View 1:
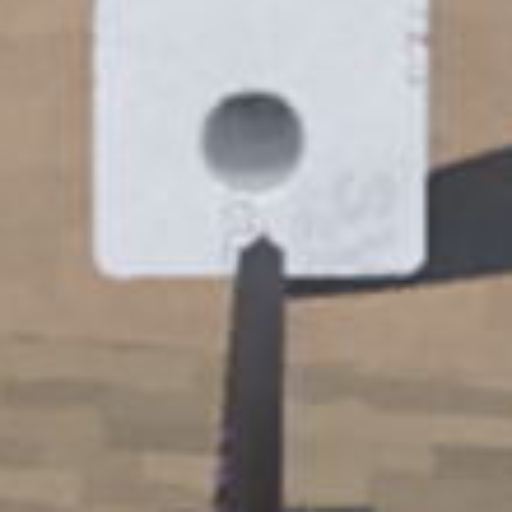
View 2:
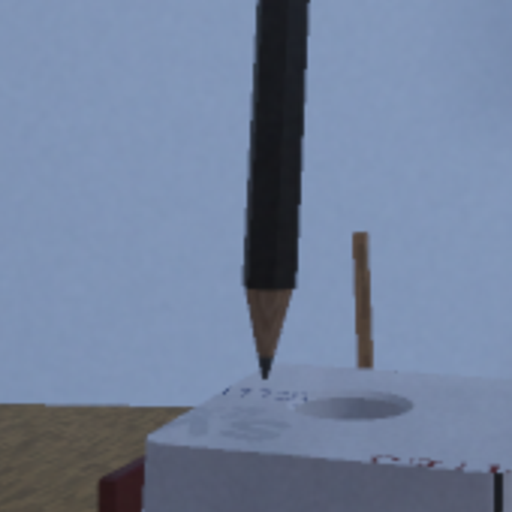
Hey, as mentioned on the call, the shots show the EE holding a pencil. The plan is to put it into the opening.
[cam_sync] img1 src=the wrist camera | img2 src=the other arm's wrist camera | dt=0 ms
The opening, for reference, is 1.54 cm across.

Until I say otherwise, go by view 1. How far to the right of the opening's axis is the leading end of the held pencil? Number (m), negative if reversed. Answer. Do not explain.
0.0025

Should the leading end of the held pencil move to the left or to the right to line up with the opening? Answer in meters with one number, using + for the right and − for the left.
-0.0025

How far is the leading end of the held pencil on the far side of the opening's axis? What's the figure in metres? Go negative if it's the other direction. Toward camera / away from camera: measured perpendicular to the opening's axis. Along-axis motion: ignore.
0.0116

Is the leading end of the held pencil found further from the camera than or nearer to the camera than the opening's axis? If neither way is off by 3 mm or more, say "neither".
further
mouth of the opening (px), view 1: (252, 144)
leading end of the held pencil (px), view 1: (263, 231)
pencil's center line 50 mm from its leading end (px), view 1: (254, 389)
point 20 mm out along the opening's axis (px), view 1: (248, 190)
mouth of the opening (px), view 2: (350, 404)
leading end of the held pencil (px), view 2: (264, 378)
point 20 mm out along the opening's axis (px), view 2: (356, 252)
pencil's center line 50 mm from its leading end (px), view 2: (282, 14)
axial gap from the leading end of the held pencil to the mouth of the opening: 0.0028 m
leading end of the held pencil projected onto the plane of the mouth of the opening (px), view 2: (263, 400)
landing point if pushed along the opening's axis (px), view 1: (264, 224)

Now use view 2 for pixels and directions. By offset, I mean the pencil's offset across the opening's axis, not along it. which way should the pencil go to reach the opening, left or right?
right

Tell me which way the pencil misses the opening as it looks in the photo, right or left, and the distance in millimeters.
Left, 11.8 millimeters
